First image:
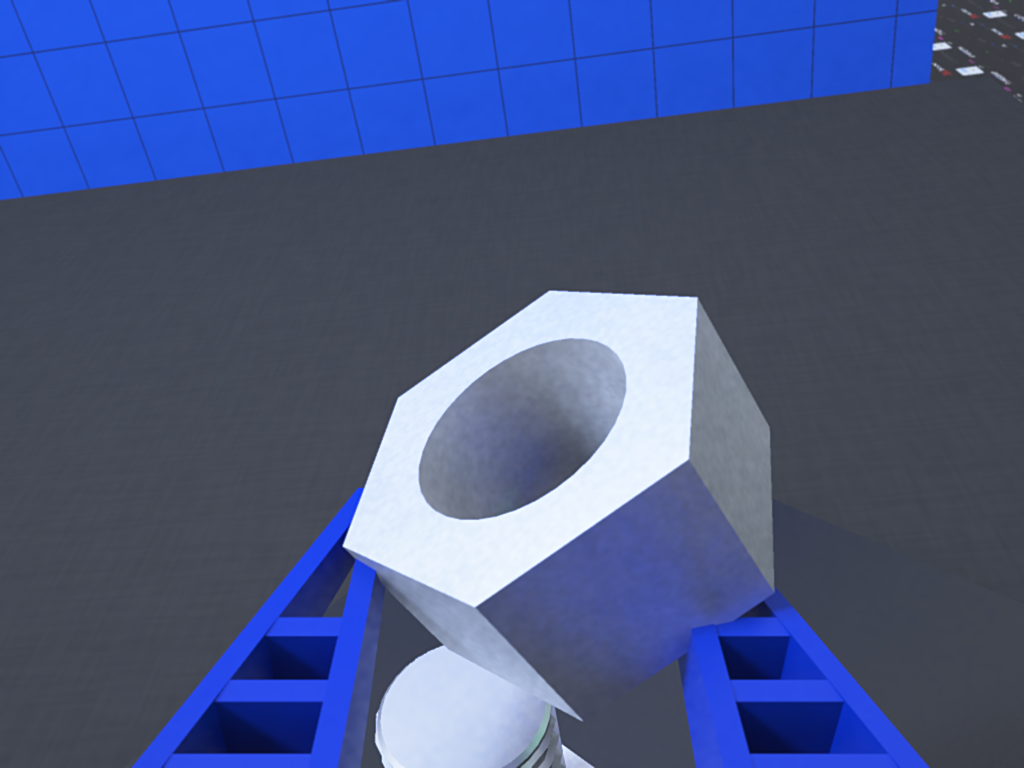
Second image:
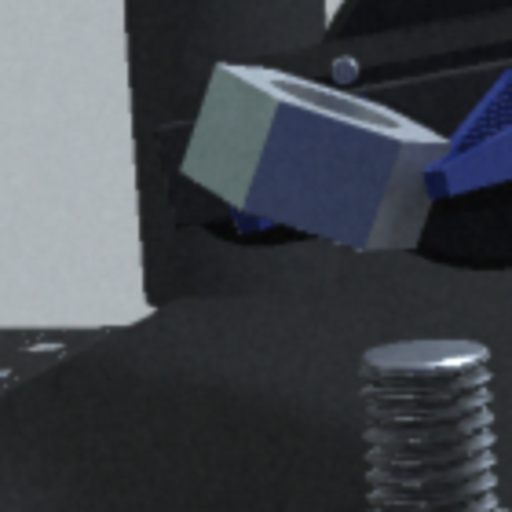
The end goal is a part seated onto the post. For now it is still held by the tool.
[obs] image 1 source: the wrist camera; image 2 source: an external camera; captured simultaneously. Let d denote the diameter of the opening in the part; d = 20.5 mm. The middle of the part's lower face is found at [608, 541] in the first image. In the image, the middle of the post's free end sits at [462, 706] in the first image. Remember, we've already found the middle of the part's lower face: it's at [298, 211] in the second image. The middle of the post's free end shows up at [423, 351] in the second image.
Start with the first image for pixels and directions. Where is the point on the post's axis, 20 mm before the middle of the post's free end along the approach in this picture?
[428, 574]
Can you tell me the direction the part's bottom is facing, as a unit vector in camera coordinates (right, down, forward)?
[0.51, 0.68, 0.53]
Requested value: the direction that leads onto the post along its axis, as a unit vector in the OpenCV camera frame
[0.14, 0.82, 0.55]
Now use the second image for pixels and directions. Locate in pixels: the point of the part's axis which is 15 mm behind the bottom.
[330, 116]
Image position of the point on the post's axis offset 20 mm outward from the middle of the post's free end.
[415, 218]
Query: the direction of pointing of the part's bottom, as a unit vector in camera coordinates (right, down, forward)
[-0.33, 0.93, 0.17]
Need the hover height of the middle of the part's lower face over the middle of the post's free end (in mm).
21.7 mm
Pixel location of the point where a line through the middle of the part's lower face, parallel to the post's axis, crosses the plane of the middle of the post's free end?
[307, 354]
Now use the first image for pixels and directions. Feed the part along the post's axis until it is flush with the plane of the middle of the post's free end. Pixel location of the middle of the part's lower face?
[625, 689]
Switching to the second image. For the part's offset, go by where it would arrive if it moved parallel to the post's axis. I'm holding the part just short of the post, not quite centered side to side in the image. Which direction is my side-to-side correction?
Rightward.
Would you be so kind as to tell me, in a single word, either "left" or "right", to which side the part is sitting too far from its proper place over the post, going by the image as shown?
left
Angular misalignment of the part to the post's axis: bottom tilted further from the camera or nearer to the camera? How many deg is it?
further, 2.1°
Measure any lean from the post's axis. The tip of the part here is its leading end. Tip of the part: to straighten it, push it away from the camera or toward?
Toward
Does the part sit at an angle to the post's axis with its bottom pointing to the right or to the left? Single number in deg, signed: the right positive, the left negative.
-22.8
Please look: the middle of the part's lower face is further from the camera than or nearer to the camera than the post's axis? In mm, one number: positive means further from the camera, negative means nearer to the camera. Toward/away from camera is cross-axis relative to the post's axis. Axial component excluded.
3.9
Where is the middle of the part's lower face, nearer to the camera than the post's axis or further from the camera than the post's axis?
further
